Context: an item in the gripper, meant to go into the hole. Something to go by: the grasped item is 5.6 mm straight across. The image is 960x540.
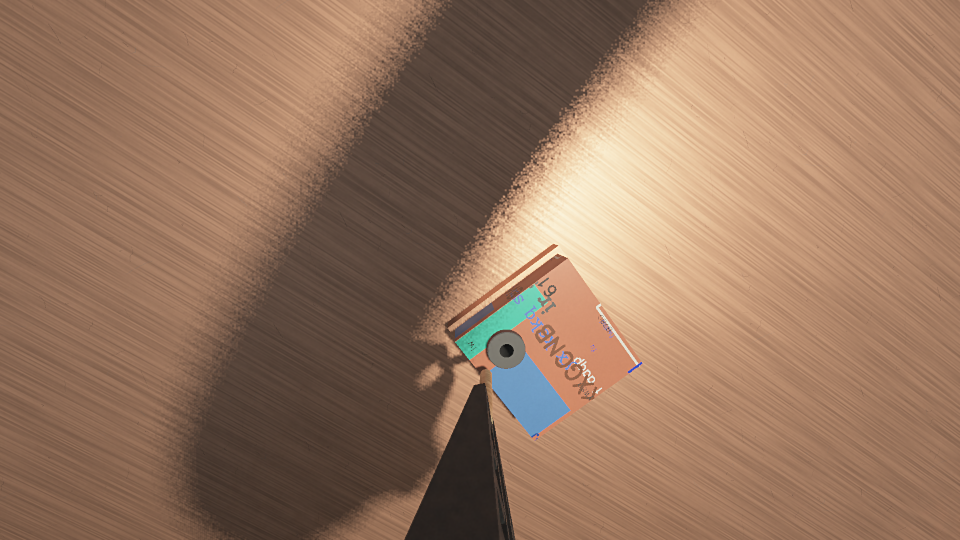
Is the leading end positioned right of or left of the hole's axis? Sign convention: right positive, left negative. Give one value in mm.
-12

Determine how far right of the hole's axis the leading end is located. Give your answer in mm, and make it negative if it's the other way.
-12

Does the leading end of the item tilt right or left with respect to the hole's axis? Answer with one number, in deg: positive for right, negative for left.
3

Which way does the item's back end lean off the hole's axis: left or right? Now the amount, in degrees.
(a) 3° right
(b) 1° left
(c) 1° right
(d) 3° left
d

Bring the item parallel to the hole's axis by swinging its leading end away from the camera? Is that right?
no

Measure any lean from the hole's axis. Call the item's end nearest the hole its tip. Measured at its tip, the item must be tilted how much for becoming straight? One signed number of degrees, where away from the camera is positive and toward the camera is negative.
-5°

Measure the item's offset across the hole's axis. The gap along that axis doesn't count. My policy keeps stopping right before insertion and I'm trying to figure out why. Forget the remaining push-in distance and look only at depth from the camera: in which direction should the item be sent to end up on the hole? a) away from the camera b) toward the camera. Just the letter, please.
b

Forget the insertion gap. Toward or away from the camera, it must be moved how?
Toward the camera
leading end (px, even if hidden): [486, 374]
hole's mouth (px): [506, 350]
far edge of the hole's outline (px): [508, 357]
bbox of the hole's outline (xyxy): [499, 344, 513, 357]
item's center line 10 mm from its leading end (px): [485, 382]
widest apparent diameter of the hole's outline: 14 px
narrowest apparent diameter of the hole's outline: 14 px
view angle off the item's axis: 20°
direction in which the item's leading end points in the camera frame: [0.03, -0.08, 1.00]
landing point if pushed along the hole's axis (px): [485, 372]
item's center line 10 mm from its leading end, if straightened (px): [487, 384]
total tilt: 6°
